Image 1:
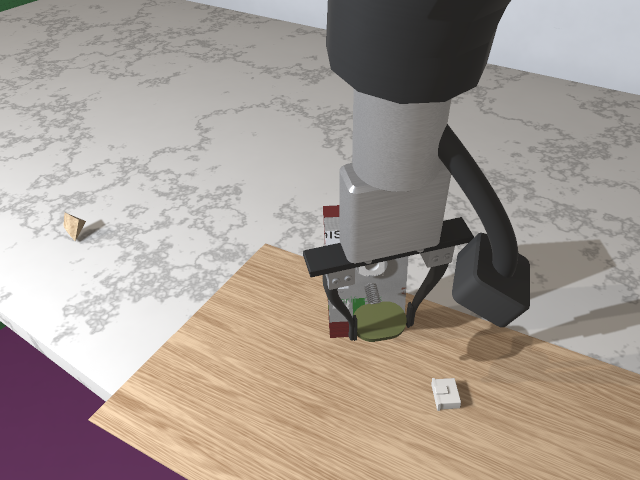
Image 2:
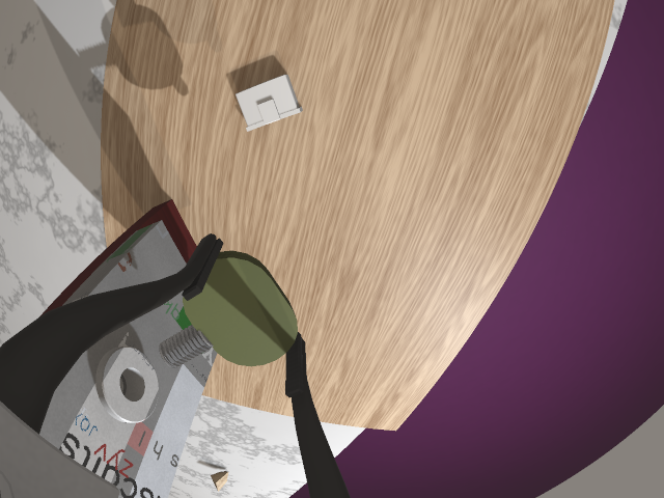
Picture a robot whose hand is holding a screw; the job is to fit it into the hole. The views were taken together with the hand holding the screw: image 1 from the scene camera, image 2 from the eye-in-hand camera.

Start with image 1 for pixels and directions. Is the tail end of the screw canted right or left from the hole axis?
right
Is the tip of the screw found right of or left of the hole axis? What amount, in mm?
4 mm left
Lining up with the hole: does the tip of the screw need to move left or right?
right
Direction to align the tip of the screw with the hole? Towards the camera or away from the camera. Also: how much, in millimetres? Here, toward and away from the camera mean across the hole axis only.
14 mm towards
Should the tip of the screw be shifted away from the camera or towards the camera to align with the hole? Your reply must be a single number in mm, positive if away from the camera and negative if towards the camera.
-14
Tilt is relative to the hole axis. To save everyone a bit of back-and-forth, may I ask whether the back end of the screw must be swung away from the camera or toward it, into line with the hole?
Toward
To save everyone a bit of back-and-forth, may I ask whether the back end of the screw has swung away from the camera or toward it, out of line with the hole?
Away
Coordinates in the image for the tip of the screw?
(370, 285)
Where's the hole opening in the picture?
(371, 265)
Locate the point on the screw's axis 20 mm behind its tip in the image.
(376, 308)
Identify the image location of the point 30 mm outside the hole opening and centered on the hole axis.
(376, 292)
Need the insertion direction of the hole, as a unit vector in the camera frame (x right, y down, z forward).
[-0.04, -0.62, 0.78]
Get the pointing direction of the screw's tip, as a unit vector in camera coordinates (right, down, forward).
[-0.17, -0.84, 0.51]
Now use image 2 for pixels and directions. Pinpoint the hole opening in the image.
(132, 384)
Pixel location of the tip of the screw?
(168, 355)
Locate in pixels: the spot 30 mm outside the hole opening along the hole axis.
(204, 380)
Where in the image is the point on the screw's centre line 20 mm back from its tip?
(214, 328)
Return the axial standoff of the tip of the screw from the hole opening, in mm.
8
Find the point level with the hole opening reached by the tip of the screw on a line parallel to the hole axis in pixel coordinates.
(153, 357)
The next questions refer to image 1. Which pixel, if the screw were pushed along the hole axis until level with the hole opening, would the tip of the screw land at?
(369, 278)
